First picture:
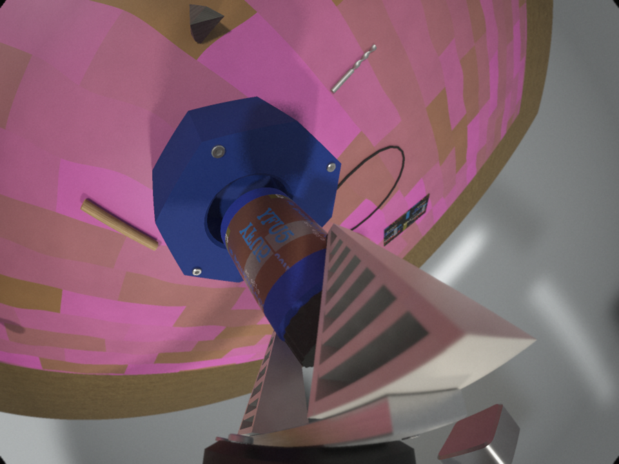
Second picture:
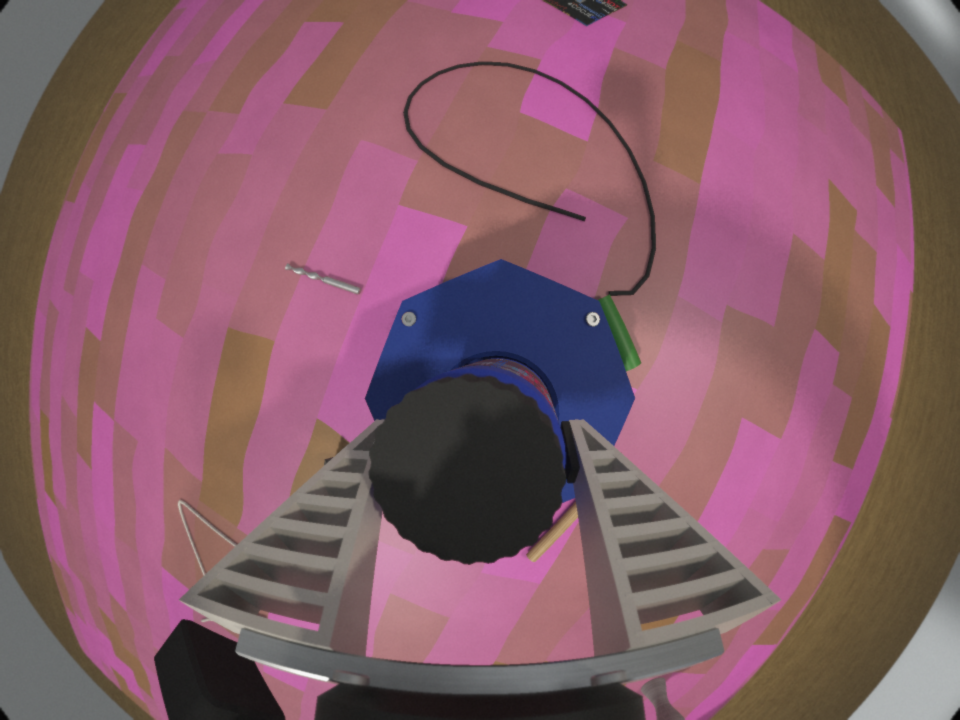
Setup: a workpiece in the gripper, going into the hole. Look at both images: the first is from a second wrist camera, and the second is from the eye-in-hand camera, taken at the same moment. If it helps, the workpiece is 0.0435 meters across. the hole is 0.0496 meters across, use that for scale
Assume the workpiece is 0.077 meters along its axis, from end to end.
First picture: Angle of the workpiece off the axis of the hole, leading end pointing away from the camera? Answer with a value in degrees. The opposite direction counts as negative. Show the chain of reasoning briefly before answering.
If it were straight, the workpiece would be seen about 47° from end-on
It's seen about 42° from end-on
Its tail end leans 47 - 42 = 5° closer to the camera, so its leading end points farther from the camera
Answer: 5
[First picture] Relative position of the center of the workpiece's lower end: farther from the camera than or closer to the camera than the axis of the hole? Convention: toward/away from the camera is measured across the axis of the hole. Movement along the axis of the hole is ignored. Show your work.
Leading end at (257, 221), hole at (251, 215)
Gap along the axis ≈ 4.2 mm
Pushed straight in, it lands at (254, 217)
Its miss has a component of 2.7 px farther from the camera
Scale that way ≈ 1.25 px/mm
Offset = 2.7 / 1.25 = 2.2 mm
Answer: farther
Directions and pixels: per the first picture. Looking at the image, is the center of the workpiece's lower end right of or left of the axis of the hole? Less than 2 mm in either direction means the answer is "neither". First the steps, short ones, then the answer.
Leading end at (257, 221), hole at (251, 215)
Gap along the axis ≈ 4.2 mm
Pushed straight in, it lands at (254, 217)
Its miss has a component of 2.1 px right
Scale that way ≈ 1.78 px/mm
Offset = 2.1 / 1.78 = 1.2 mm
Answer: neither
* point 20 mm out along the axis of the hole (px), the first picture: (265, 240)
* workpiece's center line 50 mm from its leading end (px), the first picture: (307, 285)
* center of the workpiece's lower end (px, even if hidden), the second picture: (498, 411)
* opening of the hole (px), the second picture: (495, 415)
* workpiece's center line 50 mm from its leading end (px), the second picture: (481, 444)
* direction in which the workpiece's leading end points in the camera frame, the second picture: [0.14, -0.04, 0.99]
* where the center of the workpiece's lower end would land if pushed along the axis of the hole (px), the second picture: (498, 409)
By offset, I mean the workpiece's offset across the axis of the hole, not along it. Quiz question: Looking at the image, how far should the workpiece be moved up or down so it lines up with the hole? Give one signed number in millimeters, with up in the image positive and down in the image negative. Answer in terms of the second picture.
-2.3 mm
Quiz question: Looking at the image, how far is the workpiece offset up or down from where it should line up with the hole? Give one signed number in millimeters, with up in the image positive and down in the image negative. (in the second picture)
+2.3 mm
